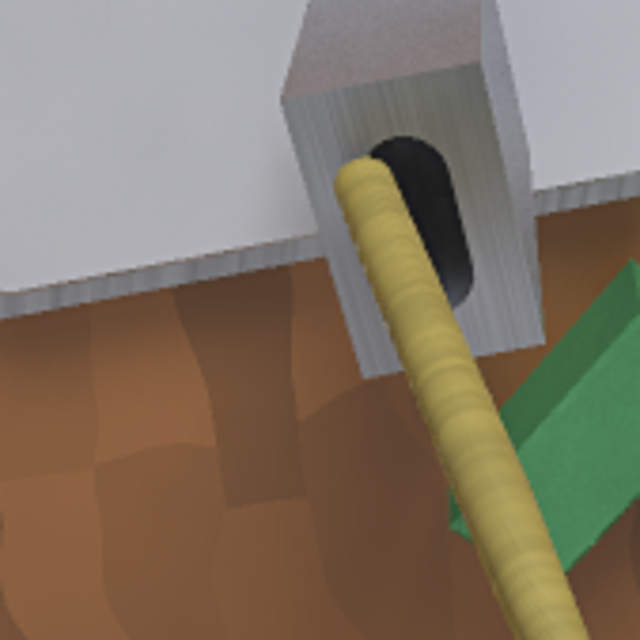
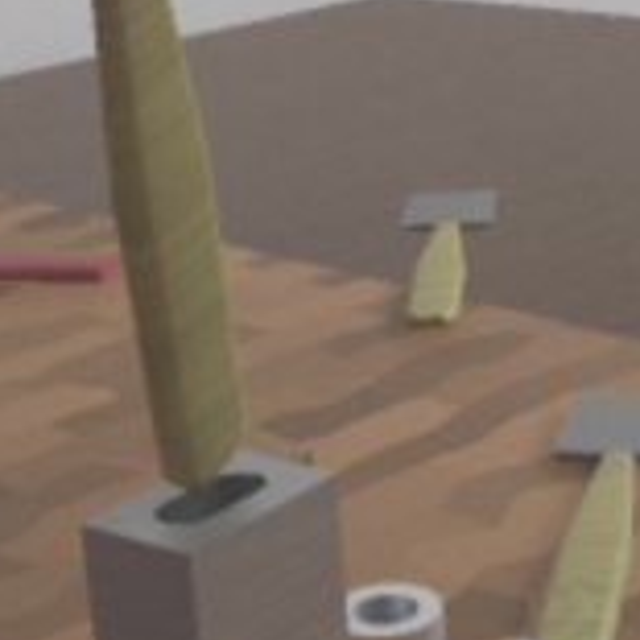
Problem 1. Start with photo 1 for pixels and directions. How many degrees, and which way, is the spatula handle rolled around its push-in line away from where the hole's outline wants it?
3° counterclockwise.
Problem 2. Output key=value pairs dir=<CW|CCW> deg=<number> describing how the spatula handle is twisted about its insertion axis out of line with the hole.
dir=CCW deg=3
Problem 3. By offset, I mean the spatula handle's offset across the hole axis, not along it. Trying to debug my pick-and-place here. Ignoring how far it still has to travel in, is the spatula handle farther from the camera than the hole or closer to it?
Closer
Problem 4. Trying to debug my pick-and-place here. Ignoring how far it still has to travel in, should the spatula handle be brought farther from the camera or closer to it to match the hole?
Farther
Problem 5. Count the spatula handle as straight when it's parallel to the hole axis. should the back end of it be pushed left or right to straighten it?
left
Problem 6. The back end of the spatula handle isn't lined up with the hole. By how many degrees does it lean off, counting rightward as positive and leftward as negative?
+17°
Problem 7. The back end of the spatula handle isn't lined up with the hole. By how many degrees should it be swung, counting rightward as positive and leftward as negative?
-17°
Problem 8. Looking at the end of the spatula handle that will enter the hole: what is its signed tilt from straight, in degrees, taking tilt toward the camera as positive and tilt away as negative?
12°
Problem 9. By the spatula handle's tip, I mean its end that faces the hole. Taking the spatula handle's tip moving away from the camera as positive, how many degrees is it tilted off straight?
-12°
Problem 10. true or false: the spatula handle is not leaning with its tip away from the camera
true
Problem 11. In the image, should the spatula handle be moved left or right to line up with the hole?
Right
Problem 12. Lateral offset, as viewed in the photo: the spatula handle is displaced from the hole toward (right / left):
Left
